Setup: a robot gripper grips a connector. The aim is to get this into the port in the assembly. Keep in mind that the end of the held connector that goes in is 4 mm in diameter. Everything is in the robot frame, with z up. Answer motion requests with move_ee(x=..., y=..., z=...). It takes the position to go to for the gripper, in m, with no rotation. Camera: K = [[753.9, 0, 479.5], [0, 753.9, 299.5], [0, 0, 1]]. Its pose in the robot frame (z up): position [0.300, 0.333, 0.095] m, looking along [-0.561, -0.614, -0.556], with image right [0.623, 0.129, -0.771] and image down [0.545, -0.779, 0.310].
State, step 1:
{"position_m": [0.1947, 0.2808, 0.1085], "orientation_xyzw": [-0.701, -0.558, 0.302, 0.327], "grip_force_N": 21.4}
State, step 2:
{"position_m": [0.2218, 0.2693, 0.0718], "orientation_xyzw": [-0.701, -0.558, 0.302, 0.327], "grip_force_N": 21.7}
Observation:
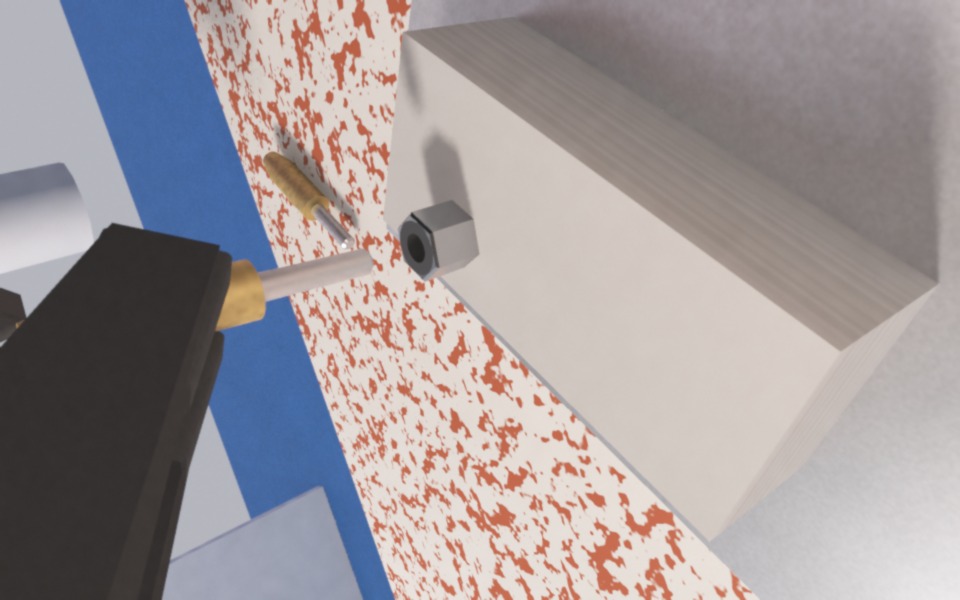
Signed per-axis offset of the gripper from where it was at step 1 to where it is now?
[0.0271, -0.0115, -0.0367]
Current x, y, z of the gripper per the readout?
[0.2218, 0.2693, 0.0718]
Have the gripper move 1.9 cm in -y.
move_ee(x=0.2218, y=0.2503, z=0.0718)
